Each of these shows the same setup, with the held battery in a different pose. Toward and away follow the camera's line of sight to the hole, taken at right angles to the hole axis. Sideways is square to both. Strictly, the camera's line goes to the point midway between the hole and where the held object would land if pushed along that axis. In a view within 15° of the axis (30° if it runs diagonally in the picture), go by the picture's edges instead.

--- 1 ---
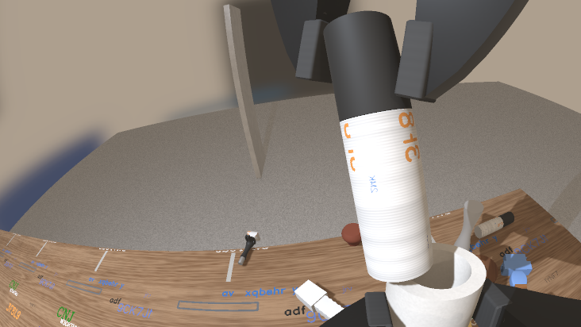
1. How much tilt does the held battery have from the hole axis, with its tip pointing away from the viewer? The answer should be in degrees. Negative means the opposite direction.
-3
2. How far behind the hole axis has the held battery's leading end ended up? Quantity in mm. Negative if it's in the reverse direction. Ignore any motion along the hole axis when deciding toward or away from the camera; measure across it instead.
-5.3
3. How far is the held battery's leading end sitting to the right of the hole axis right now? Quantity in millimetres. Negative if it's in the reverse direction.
-10.8
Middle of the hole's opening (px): (437, 267)
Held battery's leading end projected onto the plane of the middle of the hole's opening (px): (399, 273)
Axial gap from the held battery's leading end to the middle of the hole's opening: 3.2 mm

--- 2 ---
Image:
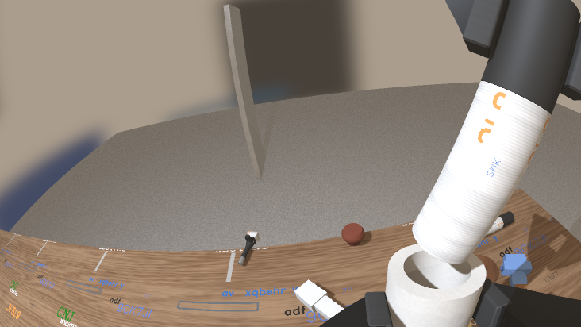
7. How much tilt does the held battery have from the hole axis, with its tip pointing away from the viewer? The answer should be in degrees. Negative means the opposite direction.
5
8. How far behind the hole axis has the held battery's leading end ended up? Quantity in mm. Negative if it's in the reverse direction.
-2.1
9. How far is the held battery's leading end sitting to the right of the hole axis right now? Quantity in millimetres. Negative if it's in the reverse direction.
-0.3
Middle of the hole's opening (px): (437, 267)
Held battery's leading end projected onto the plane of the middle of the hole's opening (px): (436, 271)
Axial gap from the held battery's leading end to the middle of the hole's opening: 10.5 mm

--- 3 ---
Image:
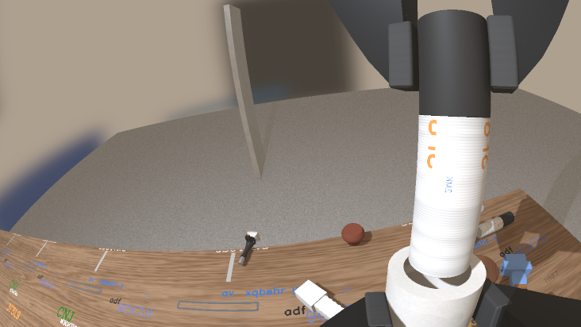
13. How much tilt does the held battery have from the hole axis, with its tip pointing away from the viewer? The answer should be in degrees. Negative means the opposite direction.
0
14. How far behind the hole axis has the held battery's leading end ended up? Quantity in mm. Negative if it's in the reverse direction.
0.0
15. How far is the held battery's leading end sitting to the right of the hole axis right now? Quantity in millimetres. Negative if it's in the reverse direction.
0.0
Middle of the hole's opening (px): (437, 267)
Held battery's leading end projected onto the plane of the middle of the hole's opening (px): (437, 267)
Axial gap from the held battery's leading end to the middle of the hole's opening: 2.6 mm

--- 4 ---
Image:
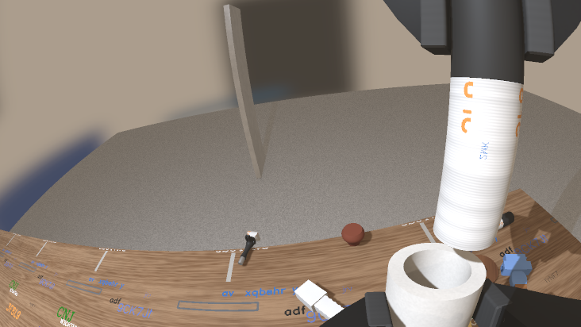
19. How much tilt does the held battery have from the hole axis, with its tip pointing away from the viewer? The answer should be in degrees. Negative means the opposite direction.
5
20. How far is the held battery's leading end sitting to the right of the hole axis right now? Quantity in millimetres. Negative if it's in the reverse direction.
5.7
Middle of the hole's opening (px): (437, 267)
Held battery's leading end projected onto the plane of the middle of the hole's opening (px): (457, 266)
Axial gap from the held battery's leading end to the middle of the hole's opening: 11.6 mm

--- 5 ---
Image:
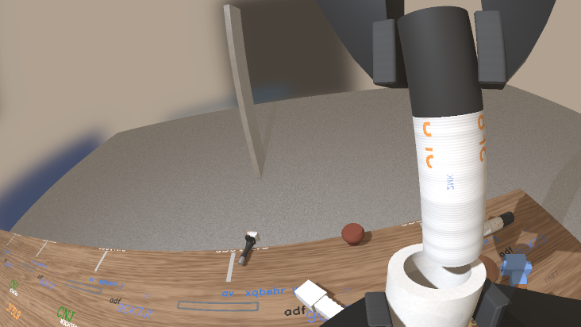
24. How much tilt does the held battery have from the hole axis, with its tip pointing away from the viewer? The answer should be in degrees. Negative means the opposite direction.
7
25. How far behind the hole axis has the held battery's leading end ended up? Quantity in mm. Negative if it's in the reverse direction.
4.9
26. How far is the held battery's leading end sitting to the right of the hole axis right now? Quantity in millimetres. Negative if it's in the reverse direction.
3.3
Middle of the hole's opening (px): (437, 267)
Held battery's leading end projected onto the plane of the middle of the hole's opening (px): (450, 260)
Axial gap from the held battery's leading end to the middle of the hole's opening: 4.2 mm

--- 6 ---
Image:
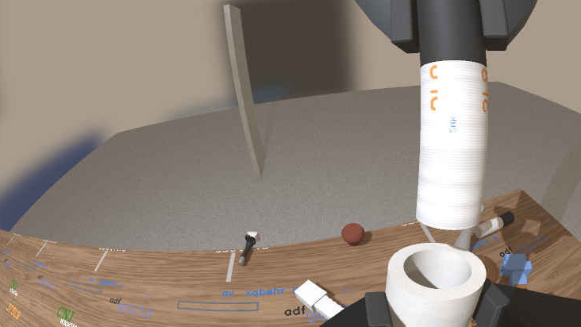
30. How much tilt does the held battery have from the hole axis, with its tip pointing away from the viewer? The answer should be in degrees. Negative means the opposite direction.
-3
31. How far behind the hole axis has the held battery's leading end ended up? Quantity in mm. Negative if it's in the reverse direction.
2.2
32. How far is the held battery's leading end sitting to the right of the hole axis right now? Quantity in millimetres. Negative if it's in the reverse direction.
0.4
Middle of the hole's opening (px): (437, 267)
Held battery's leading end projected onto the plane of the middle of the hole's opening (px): (439, 263)
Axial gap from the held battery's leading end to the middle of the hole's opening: 15.3 mm

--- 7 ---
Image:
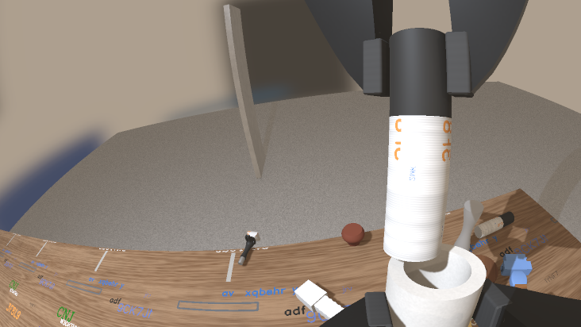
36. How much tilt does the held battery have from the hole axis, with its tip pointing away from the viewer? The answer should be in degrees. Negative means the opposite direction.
-5
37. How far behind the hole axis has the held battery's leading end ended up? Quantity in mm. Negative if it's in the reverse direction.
5.9
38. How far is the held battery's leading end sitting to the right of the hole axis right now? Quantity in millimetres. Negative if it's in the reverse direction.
-8.9
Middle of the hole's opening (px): (437, 267)
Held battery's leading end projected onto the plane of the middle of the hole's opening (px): (411, 253)
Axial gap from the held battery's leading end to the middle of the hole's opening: 1.8 mm

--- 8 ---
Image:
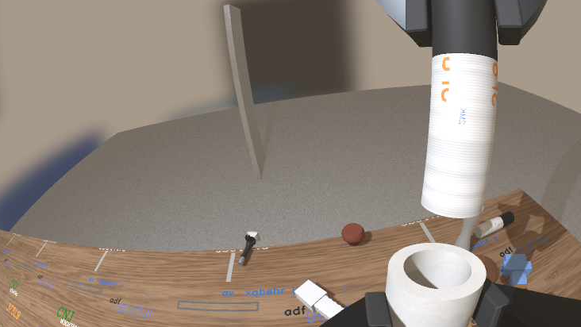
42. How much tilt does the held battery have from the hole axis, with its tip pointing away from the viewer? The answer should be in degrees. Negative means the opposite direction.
0
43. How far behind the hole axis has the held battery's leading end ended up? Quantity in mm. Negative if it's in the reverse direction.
5.8
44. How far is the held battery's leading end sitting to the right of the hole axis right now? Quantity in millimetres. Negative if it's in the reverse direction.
1.0
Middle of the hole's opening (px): (437, 267)
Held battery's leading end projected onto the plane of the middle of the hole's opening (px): (443, 257)
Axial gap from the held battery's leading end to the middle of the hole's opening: 17.7 mm
